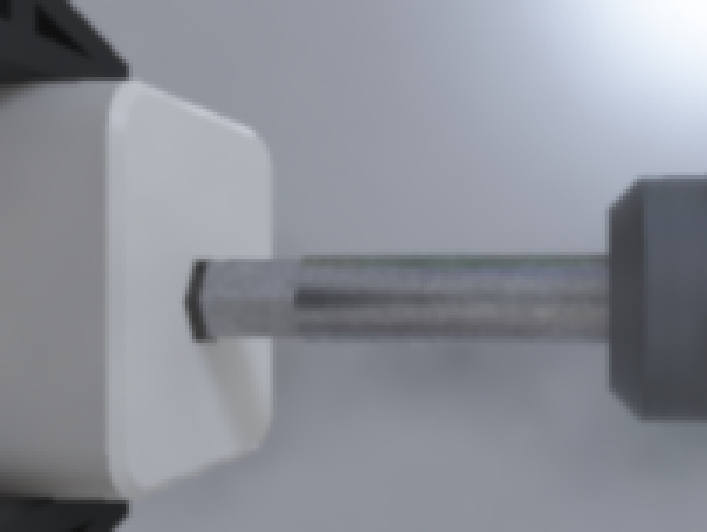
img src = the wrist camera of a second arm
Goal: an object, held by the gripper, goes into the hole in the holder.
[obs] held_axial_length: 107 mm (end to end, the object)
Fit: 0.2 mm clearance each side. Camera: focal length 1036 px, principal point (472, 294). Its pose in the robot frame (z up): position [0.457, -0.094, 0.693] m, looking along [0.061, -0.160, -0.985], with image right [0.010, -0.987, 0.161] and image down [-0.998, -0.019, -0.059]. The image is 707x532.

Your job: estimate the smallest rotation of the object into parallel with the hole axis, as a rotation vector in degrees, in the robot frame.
[-2, 0, 0]
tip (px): (211, 298)
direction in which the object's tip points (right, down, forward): [-0.99, 0.00, 0.11]

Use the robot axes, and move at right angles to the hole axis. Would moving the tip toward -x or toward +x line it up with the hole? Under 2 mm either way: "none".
none
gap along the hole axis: 0.7 mm
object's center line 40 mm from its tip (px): (607, 299)
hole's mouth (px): (205, 302)
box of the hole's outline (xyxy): [187, 261, 222, 342]

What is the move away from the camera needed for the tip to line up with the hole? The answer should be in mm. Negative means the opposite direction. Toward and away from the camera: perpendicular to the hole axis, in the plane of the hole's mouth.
0.3
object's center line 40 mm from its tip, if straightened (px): (607, 298)

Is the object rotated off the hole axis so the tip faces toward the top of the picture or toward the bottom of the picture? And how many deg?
0.0 deg
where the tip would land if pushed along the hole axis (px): (204, 298)
